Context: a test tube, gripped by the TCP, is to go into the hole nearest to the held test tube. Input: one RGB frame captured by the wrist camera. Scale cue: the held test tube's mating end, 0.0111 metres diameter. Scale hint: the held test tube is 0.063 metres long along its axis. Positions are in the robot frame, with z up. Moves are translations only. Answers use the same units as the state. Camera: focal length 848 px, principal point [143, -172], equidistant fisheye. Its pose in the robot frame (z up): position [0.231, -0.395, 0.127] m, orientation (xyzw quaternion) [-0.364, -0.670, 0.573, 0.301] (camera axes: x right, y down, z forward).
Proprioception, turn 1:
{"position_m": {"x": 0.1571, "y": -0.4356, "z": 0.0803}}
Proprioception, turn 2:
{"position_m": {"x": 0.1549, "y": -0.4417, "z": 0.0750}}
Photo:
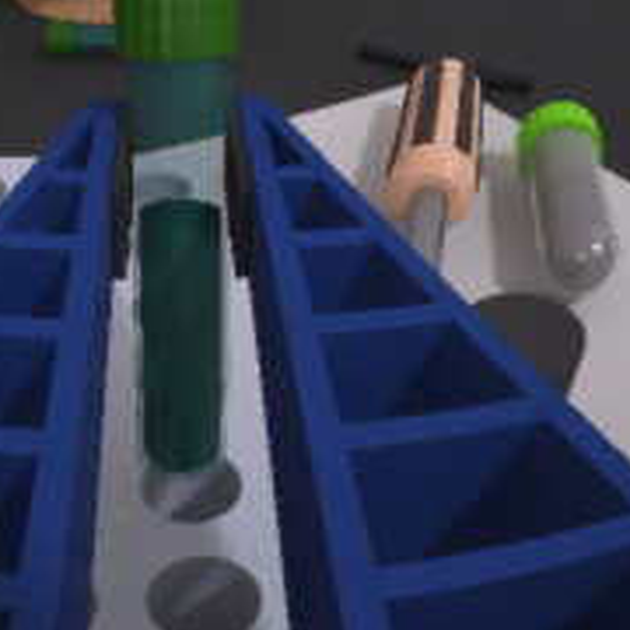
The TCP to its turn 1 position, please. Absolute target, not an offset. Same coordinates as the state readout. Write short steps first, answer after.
Now at {"x": 0.1549, "y": -0.4417, "z": 0.0750}
Move by {"x": 0.0022, "y": 0.0061, "z": 0.0053}
x: 0.1549 + 0.0022 = 0.1571
y: -0.4417 + 0.0061 = -0.4356
z: 0.0750 + 0.0053 = 0.0803
Answer: {"x": 0.1571, "y": -0.4356, "z": 0.0803}

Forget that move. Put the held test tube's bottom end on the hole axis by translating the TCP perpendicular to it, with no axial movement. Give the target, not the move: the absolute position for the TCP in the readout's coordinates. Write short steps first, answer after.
Now at {"x": 0.1549, "y": -0.4417, "z": 0.0750}
Move by {"x": -0.0006, "y": 0.0010, "z": 0.0000}
x: 0.1549 - 0.0006 = 0.1543
y: -0.4417 + 0.0010 = -0.4407
z: 0.0750 + 0.0000 = 0.0750
Answer: {"x": 0.1543, "y": -0.4407, "z": 0.0750}
